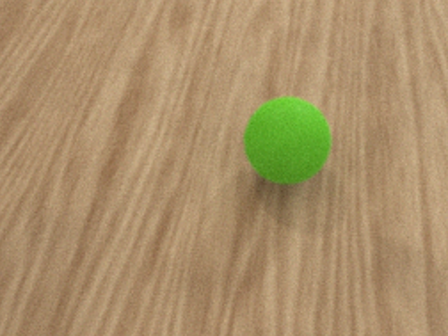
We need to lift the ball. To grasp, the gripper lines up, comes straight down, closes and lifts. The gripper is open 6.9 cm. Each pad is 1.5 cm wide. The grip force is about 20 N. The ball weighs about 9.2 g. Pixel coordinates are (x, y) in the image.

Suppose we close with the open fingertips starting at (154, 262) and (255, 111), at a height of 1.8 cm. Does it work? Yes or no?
No
